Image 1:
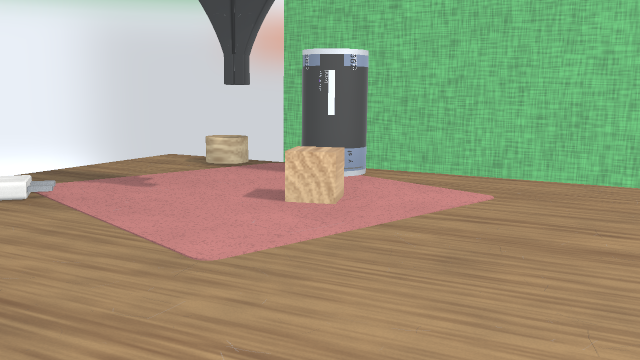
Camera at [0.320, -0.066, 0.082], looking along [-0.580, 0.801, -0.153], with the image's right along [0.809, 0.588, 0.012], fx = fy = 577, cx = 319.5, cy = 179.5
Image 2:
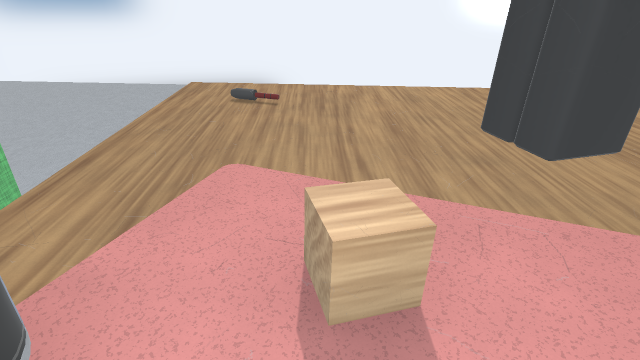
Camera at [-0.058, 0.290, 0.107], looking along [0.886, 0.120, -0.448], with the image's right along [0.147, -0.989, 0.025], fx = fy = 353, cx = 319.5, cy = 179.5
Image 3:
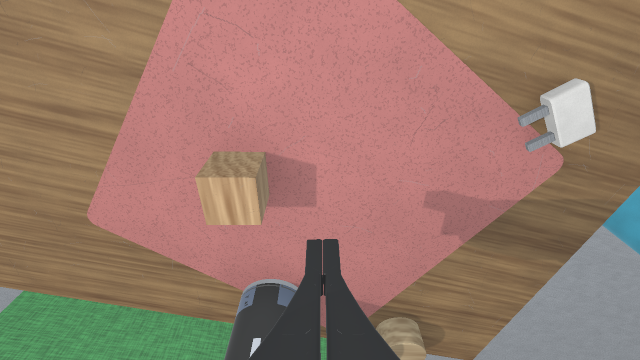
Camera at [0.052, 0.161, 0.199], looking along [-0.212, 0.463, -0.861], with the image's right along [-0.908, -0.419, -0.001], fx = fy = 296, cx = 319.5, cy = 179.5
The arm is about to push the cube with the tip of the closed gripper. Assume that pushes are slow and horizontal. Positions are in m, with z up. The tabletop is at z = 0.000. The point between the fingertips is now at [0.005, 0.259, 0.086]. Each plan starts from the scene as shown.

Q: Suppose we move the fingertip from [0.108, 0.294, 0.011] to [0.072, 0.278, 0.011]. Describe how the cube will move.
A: It slides, and turns clockwise by about 25° (seen from above).

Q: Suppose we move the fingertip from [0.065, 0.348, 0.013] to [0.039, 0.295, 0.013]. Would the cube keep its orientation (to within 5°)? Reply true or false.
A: false

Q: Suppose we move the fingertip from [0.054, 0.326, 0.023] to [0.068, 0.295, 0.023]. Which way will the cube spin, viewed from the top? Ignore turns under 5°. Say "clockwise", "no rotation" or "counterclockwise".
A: clockwise

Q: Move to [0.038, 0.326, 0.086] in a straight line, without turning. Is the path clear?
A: Yes.

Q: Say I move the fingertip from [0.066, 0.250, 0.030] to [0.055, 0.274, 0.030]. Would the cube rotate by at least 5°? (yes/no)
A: yes

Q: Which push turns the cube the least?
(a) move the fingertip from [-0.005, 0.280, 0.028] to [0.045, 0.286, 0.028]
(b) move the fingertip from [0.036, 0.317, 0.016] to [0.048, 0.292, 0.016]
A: (a)

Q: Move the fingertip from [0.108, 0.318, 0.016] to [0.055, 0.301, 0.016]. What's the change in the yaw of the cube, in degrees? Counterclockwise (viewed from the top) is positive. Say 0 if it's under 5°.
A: 30

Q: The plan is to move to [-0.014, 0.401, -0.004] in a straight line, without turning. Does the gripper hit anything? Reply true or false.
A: true

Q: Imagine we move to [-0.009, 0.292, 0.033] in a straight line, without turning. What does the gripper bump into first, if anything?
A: Nothing
